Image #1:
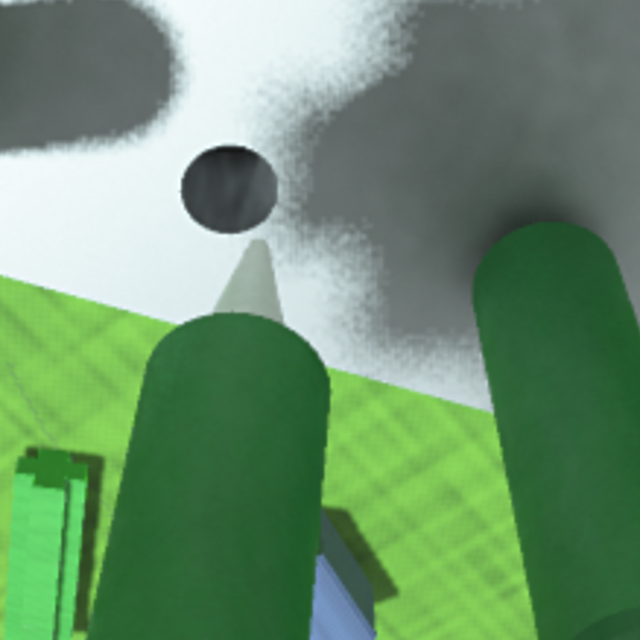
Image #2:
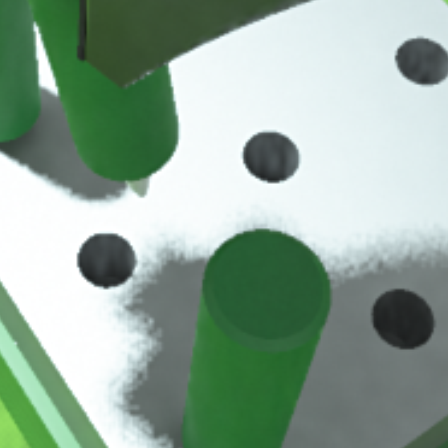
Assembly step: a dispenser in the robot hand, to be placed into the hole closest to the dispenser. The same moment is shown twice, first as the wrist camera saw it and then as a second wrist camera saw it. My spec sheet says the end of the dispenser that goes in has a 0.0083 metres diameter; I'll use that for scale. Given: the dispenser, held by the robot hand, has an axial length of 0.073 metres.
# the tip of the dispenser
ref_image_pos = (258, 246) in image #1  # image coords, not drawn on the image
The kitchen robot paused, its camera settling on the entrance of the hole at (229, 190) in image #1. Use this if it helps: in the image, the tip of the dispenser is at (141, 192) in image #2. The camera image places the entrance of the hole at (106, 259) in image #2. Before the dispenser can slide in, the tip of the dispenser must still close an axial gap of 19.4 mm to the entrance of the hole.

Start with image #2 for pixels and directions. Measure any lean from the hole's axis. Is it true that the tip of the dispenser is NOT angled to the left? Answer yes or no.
yes
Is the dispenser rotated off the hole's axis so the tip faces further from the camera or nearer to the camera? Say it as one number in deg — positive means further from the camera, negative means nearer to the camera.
1
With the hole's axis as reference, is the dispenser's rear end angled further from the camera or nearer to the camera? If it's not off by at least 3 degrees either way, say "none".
none
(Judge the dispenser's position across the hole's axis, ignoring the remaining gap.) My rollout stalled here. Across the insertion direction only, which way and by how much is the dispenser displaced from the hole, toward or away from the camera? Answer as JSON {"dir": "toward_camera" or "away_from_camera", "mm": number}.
{"dir": "away_from_camera", "mm": 2}
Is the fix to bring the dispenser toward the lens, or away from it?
Toward the lens, 2 mm.
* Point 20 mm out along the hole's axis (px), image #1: (224, 300)
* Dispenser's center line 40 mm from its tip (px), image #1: (204, 602)
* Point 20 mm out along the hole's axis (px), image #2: (105, 202)
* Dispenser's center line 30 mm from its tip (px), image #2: (116, 90)
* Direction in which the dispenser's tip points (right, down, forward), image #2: [0.16, 0.56, 0.81]
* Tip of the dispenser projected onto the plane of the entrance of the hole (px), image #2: (139, 248)
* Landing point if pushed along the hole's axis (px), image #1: (259, 143)
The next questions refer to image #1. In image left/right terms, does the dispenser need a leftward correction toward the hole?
Yes
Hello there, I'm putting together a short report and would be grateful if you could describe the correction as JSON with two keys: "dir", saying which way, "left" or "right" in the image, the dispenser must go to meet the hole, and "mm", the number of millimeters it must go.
{"dir": "left", "mm": 3}
